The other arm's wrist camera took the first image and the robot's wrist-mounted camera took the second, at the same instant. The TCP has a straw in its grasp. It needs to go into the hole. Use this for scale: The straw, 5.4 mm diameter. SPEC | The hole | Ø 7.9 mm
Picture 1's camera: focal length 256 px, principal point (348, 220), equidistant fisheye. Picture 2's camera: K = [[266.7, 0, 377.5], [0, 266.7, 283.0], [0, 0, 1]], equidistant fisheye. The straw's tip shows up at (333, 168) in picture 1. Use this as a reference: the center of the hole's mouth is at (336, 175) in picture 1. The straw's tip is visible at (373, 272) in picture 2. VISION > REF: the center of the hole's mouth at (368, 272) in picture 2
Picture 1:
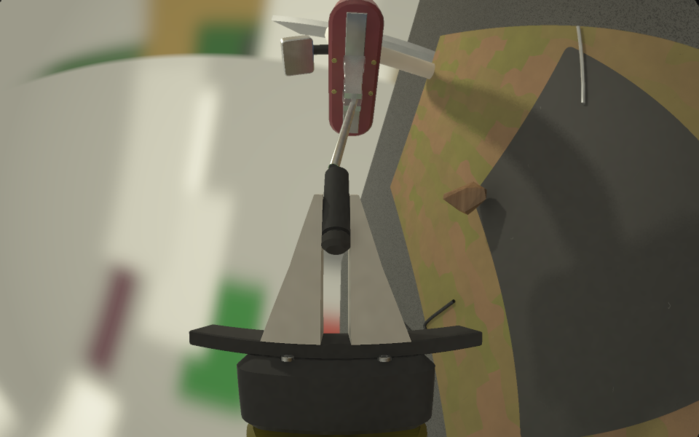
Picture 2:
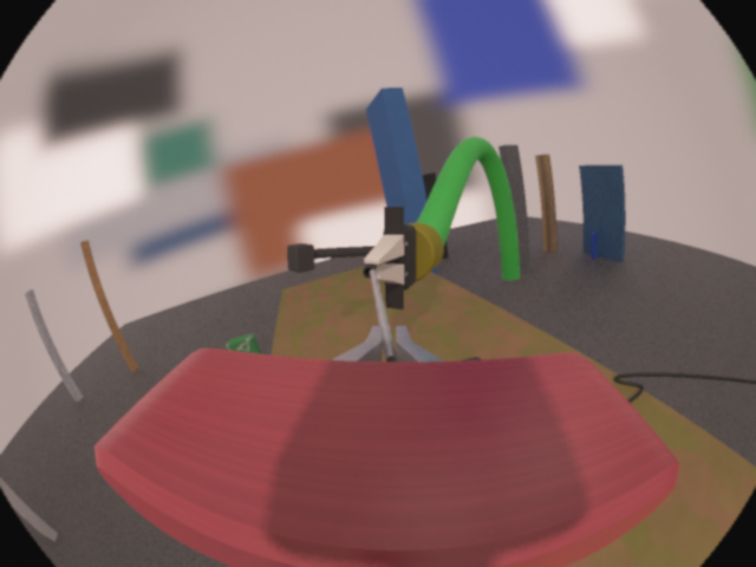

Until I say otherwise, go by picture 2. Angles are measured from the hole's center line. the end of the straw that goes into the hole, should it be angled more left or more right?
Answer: right
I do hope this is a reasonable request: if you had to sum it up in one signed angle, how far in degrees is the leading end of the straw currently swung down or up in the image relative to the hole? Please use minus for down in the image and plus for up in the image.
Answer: +8°
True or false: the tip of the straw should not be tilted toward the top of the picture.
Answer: True
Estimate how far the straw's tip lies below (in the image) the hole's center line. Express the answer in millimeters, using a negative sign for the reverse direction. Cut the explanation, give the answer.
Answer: -1.7
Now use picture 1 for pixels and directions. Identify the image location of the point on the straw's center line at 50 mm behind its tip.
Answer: (346, 124)
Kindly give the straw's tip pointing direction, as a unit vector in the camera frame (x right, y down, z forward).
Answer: [-0.12, 0.72, -0.68]
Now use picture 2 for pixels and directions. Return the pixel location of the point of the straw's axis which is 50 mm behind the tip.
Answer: (378, 299)
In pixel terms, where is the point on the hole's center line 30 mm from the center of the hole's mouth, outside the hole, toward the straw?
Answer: (365, 280)
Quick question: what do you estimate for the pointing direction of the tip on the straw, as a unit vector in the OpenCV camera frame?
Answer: [-0.09, -0.39, 0.92]
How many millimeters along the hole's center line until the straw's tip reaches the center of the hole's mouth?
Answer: 9.5 mm
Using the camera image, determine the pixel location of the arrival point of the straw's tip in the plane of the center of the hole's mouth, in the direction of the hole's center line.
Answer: (373, 270)
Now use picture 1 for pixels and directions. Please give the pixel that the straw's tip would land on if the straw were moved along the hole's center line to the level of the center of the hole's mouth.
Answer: (333, 182)
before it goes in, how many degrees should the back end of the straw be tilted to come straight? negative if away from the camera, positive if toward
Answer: +8°
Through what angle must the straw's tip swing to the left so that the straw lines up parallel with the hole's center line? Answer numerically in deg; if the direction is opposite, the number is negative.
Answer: -9
